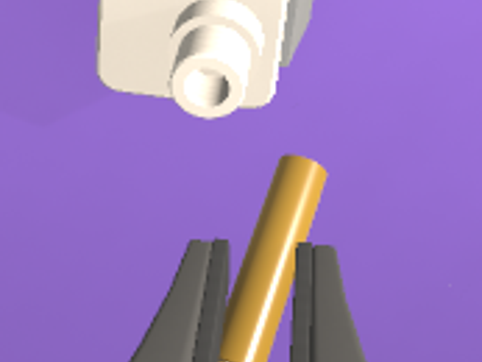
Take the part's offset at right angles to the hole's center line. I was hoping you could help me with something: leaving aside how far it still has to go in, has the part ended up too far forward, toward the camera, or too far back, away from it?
forward
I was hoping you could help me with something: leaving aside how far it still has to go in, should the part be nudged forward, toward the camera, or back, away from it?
back
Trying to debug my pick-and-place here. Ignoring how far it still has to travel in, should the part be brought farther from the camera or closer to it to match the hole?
Farther
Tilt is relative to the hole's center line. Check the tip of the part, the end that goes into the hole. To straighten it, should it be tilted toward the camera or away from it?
Away from it
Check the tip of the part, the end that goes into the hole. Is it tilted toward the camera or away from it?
Toward the camera
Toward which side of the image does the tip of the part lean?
Right
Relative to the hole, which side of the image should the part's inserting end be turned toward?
Left
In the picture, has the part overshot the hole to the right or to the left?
It has overshot to the right.
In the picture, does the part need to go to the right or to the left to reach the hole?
It needs to go to the left.
